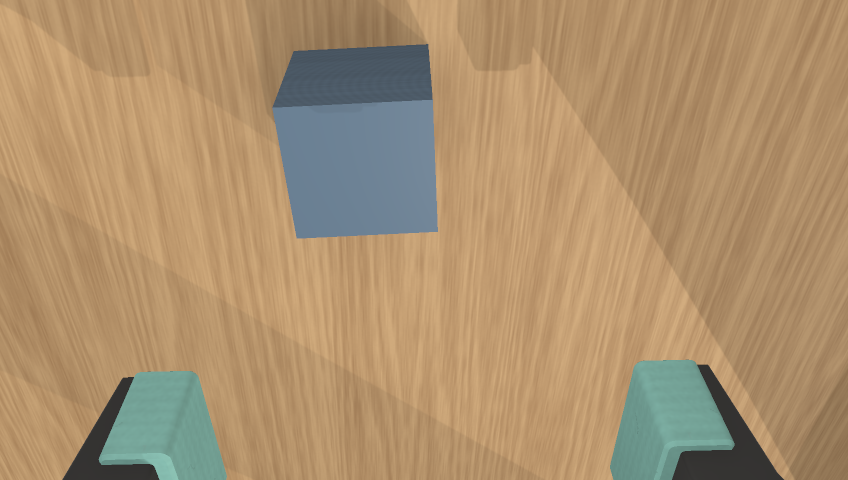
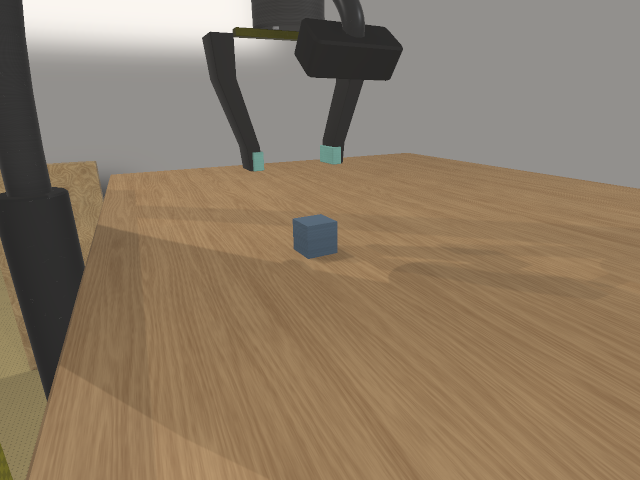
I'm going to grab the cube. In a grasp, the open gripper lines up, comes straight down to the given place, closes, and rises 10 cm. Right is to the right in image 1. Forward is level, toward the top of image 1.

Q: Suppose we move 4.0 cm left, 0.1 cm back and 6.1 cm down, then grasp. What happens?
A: A finger hits the cube on the way in.

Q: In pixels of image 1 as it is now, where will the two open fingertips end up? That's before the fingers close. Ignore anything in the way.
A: (102, 221) and (380, 216)
